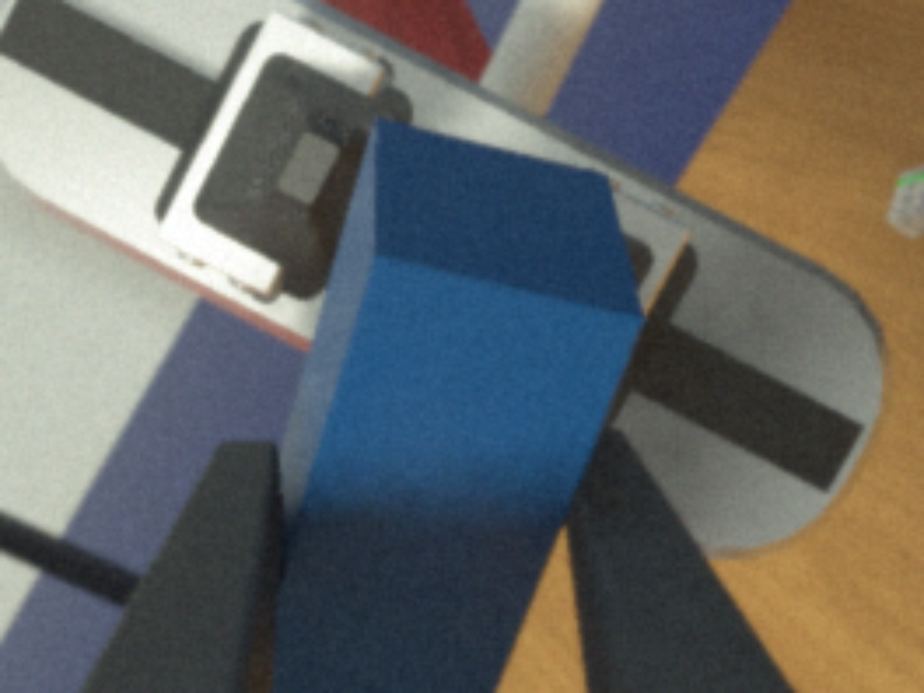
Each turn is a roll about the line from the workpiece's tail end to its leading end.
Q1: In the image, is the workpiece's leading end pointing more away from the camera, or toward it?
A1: away
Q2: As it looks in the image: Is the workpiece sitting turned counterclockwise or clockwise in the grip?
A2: clockwise
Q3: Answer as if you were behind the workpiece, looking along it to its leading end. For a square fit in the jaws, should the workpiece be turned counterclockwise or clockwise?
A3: counterclockwise
